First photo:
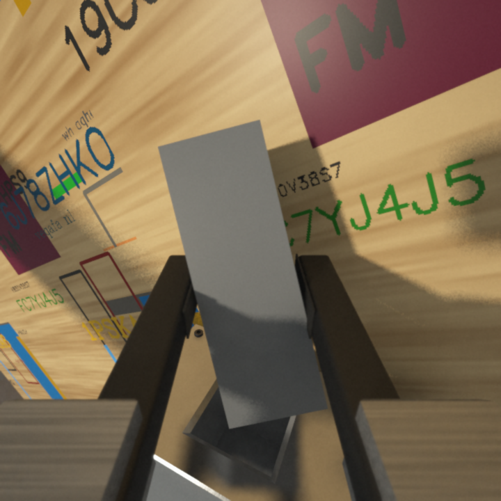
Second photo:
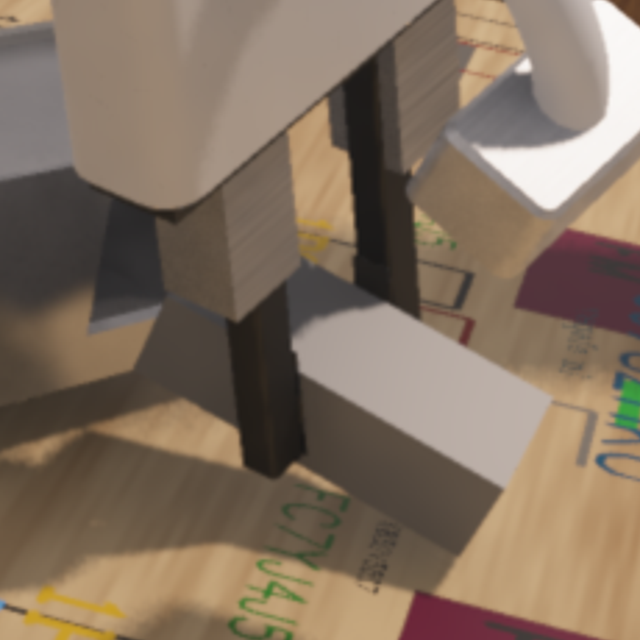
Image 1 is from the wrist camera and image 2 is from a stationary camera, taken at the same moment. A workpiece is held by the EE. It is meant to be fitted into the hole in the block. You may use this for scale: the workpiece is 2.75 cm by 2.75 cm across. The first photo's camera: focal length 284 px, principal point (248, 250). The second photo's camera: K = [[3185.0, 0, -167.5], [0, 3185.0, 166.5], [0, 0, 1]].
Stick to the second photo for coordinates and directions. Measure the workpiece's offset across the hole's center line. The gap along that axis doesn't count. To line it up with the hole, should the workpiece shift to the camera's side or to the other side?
the other side

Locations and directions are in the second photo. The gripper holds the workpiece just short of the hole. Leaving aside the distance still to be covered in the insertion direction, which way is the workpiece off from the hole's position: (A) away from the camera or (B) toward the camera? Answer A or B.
B

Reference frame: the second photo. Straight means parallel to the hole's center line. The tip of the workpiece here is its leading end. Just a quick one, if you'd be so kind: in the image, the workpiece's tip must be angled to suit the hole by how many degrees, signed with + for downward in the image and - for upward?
+4.1°

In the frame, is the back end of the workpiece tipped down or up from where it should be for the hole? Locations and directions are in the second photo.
down

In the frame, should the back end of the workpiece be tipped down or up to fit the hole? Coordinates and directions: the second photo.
up

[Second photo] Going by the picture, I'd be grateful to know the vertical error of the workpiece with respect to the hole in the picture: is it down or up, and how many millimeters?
Down, 4.3 mm

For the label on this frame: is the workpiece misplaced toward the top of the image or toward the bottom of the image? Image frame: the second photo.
Bottom

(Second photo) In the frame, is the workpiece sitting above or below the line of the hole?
Below

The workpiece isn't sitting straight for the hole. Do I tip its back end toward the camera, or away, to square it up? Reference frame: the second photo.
Toward

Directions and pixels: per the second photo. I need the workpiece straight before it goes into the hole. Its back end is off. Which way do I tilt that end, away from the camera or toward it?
Toward the camera.
